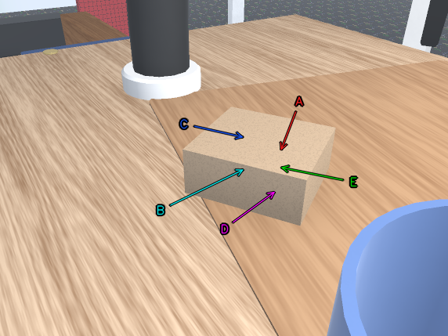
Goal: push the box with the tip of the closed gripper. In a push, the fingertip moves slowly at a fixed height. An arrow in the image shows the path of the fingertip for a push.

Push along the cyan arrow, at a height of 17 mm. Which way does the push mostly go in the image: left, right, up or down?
right

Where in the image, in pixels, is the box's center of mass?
(261, 159)

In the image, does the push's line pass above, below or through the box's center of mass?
Through it

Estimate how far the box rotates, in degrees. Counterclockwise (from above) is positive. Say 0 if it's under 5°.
0
